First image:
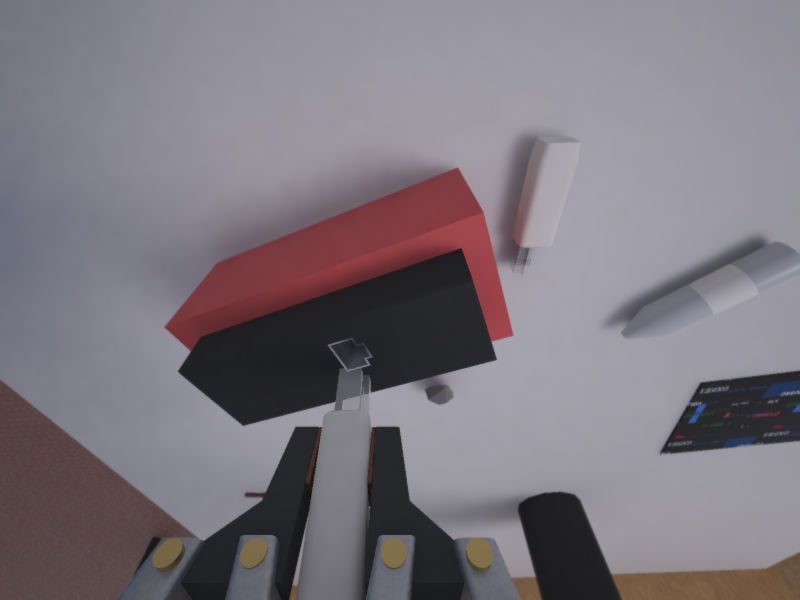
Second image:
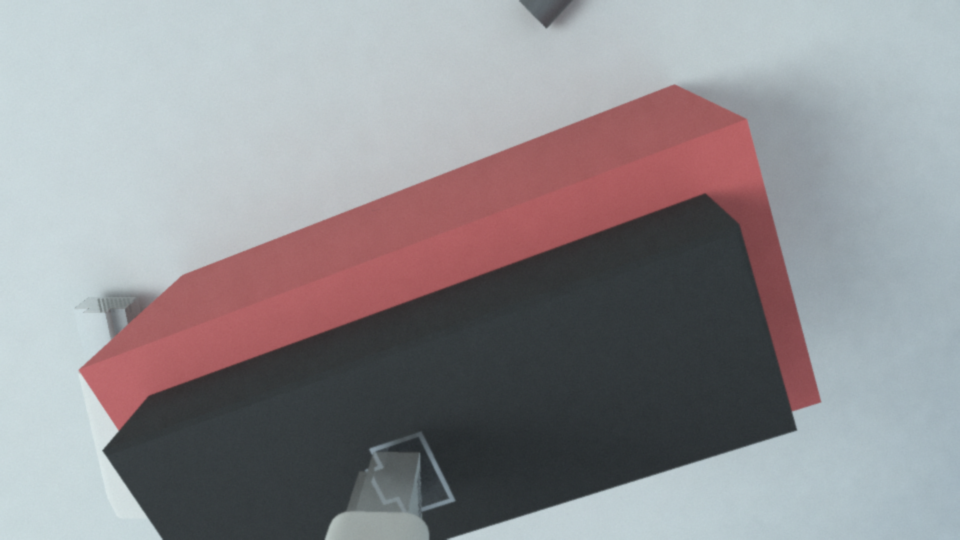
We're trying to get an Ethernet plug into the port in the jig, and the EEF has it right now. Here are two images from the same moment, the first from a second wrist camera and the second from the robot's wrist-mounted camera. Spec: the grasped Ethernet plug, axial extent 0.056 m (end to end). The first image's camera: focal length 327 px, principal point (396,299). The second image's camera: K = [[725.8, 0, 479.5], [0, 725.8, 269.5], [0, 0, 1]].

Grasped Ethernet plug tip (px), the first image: (352,380)
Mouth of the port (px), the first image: (349,355)
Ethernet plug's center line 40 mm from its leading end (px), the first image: (339,532)
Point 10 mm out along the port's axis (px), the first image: (346,380)
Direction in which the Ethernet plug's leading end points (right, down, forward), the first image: [-0.03, -0.62, 0.78]
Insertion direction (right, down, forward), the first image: [-0.01, -0.60, 0.80]
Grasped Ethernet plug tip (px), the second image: (398,485)
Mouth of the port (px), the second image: (412,475)
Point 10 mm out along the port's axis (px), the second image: (406,518)
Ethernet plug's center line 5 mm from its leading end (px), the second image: (393,507)
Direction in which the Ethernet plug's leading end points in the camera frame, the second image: [0.03, -0.33, 0.94]
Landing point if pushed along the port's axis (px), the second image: (403,456)
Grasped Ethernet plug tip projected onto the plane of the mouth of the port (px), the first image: (354,362)
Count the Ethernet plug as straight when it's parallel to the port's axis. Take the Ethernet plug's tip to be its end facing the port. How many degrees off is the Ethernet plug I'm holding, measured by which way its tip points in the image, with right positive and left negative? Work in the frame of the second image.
2°
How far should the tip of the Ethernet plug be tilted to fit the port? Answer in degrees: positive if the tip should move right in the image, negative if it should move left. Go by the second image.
-2°
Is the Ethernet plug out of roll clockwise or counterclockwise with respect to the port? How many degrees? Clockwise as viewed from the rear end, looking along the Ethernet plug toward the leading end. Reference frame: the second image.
Clockwise, 22°
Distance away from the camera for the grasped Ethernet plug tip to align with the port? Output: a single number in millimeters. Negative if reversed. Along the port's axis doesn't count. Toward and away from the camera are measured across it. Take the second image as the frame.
3.2
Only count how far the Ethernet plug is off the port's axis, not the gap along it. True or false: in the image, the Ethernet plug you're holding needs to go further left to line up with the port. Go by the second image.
False
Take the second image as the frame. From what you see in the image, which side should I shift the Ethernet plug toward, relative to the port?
The right
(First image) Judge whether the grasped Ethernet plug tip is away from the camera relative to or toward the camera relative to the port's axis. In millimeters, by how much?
Away, 3.2 mm
